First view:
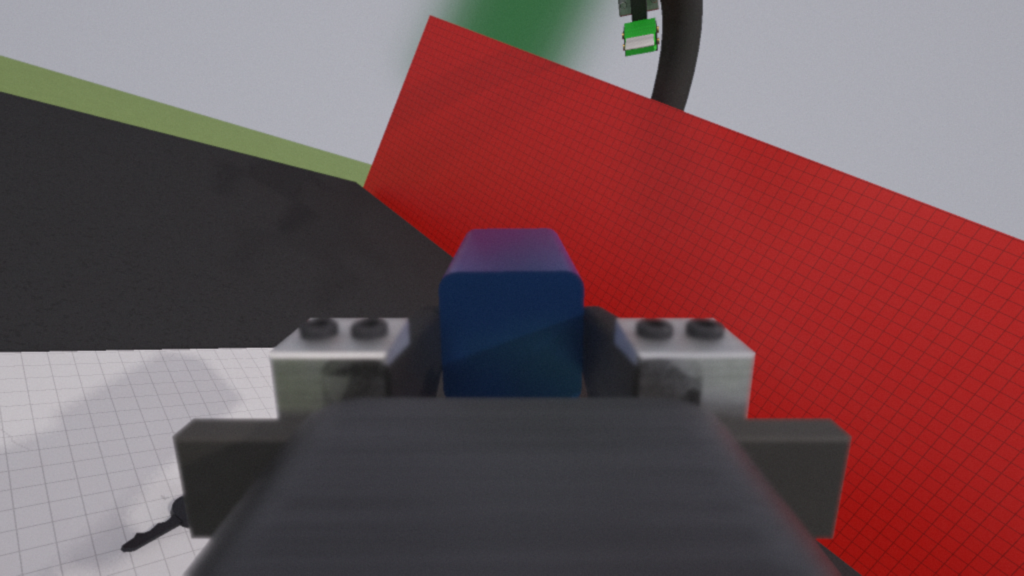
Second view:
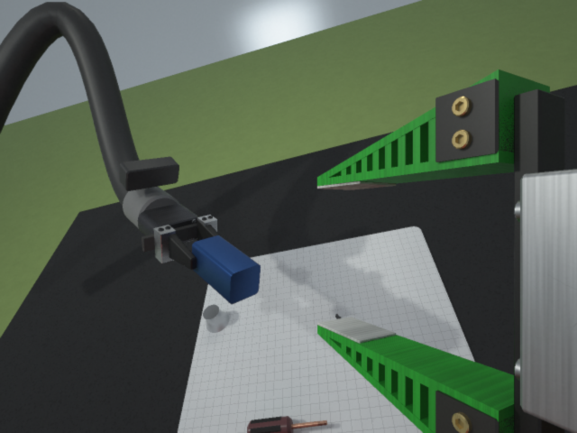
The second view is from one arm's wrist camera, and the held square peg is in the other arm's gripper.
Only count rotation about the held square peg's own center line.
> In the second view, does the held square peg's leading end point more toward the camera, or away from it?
Toward

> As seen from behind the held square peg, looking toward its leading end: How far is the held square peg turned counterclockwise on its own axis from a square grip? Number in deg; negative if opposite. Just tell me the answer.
+1

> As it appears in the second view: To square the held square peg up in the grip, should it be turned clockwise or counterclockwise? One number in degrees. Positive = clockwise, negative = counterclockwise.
-1
